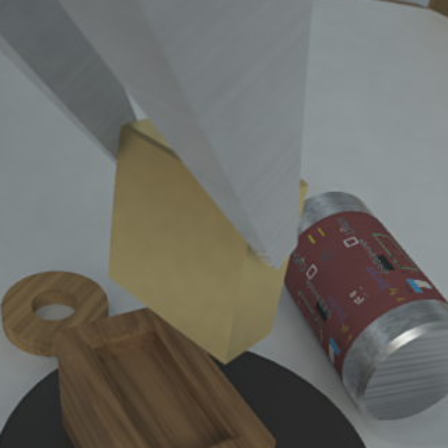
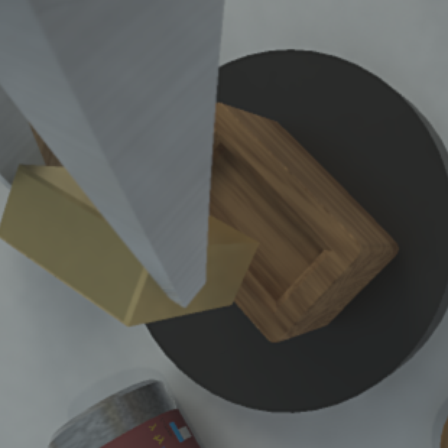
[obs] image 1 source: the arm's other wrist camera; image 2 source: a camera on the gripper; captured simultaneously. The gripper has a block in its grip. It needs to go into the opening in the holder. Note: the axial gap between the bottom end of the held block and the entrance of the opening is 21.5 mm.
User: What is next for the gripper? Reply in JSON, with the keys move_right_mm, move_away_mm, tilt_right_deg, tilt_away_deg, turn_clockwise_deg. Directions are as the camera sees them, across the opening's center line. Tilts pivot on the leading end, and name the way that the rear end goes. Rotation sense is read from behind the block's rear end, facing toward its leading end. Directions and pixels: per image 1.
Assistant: {"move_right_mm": -4.6, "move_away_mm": -2.5, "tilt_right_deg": 0, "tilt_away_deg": 0, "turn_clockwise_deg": 17}
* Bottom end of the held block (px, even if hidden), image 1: [186, 307]
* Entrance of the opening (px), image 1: [158, 385]
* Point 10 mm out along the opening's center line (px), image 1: [160, 352]
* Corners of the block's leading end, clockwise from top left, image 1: [112, 279], [155, 259], [265, 336], [224, 363]
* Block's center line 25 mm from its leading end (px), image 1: [201, 204]
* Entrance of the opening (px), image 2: [243, 219]
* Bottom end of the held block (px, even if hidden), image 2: [181, 235]
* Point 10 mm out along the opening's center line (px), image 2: [223, 219]
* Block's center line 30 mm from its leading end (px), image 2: [90, 239]
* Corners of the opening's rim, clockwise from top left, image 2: [216, 141], [320, 250], [272, 302], [174, 193]
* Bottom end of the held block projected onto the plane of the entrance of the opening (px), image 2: [230, 234]
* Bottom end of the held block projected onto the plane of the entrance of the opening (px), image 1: [178, 379]

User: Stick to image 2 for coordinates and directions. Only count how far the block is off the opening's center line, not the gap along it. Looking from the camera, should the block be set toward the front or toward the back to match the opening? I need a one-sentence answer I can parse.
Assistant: It should be set toward the front.

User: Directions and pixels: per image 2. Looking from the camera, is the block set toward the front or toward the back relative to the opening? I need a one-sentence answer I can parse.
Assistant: It is set toward the back.

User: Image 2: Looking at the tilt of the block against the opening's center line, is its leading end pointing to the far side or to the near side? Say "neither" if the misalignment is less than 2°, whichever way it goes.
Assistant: neither
